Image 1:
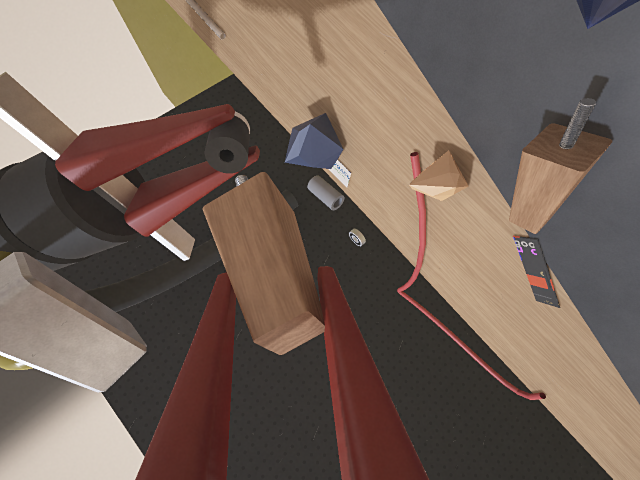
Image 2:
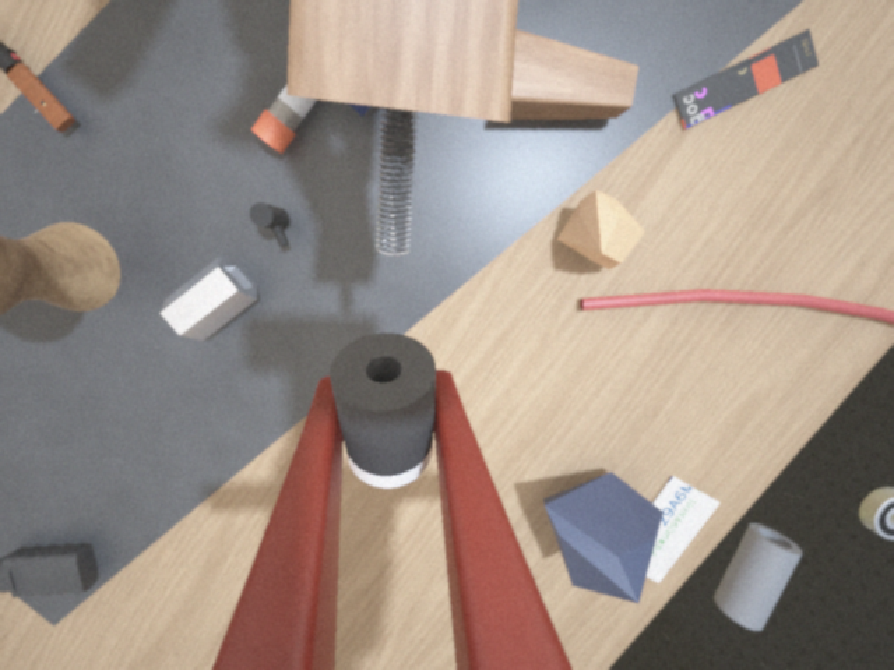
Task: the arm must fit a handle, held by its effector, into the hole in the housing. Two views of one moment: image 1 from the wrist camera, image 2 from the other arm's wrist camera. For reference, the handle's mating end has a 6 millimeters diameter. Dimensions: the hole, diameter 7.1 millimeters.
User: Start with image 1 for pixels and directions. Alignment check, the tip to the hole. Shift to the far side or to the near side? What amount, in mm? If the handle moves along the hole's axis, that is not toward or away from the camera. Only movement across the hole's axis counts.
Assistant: 3.0 mm to the far side
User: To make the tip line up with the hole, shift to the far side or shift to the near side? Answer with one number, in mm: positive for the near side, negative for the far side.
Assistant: -3.0
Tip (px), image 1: (241, 180)
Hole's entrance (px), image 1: (226, 156)
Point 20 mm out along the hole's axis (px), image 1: (222, 180)
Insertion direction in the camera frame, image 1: [-0.12, -0.73, 0.67]
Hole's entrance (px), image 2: (383, 368)
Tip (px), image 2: (392, 250)
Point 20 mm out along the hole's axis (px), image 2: (376, 286)
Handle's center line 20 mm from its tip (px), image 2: (398, 124)
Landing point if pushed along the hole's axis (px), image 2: (397, 339)
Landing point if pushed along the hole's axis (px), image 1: (243, 154)
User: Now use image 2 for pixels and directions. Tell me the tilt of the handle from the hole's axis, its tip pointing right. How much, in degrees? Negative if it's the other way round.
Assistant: -6
